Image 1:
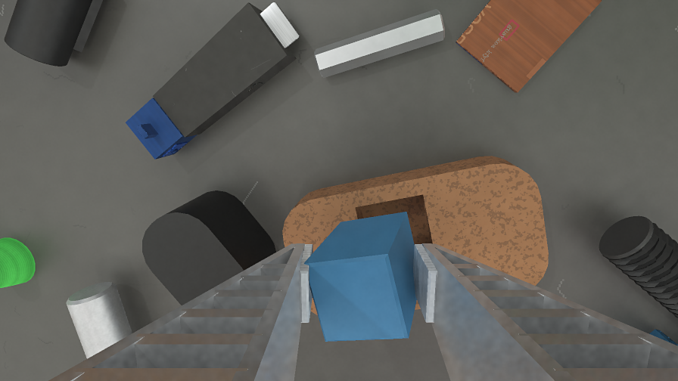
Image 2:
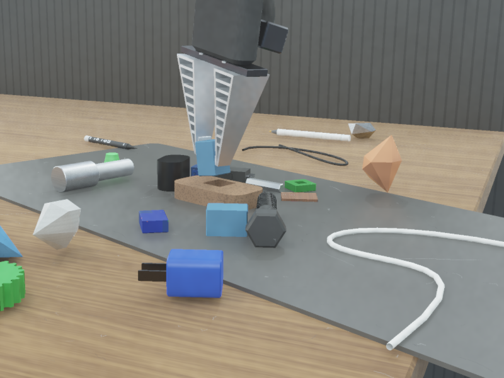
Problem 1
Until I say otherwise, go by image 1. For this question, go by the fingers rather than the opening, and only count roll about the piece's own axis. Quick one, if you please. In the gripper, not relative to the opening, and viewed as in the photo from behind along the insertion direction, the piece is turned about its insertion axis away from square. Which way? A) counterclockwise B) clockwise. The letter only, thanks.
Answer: A
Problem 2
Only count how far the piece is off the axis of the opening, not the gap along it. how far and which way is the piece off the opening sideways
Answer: 4.2 mm left
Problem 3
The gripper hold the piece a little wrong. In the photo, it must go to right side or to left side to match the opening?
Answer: Right side
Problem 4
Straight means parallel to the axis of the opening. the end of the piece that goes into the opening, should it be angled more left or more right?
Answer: left
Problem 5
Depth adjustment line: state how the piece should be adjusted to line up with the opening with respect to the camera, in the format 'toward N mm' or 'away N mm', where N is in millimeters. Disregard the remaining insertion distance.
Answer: toward 2.3 mm
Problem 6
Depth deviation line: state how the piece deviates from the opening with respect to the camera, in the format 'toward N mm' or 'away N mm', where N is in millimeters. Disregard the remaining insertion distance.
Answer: away 2.3 mm
